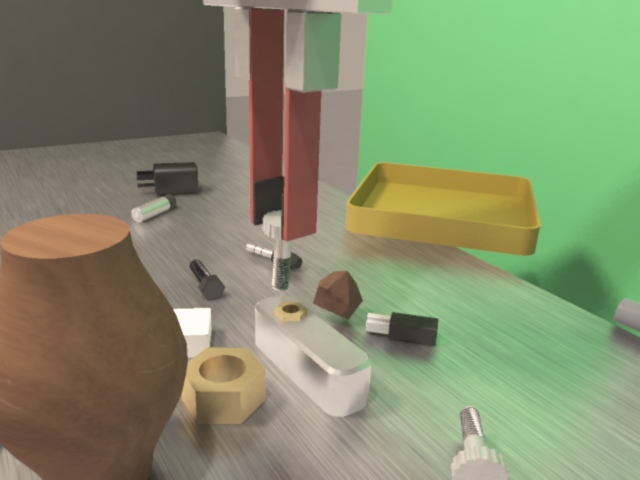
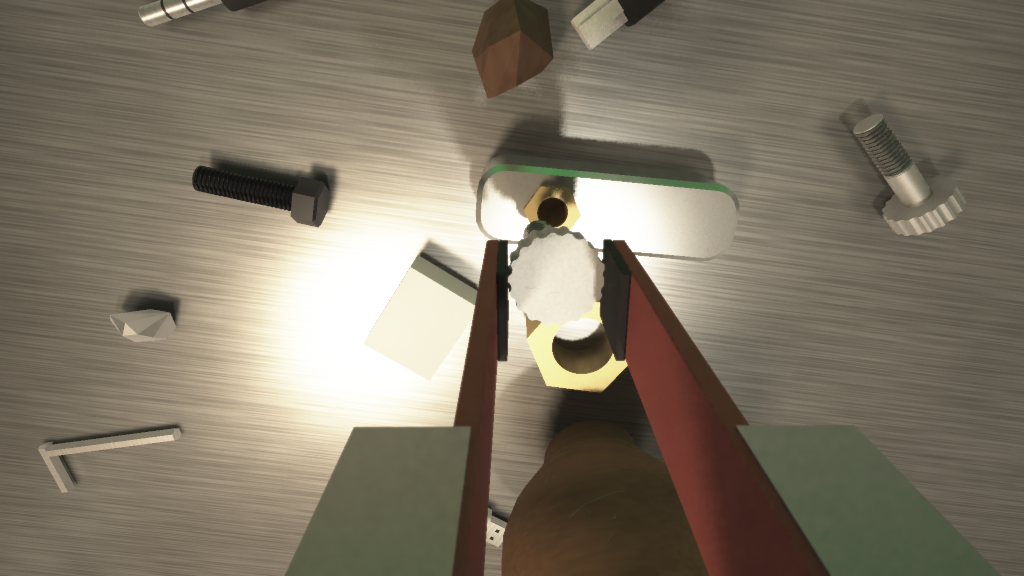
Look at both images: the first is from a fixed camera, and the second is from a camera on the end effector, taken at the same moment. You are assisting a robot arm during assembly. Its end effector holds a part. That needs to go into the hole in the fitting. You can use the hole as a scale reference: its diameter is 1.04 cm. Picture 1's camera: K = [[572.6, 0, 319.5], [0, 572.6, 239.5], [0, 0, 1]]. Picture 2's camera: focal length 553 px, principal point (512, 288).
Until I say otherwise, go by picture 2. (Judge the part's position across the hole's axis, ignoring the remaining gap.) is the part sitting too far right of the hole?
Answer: no
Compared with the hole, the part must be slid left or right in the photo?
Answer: Right
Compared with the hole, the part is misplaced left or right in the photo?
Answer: Left
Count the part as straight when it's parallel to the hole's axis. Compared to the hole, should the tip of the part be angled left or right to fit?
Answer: Right.
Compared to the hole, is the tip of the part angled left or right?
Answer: Left.
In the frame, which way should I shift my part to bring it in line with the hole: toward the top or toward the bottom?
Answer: top
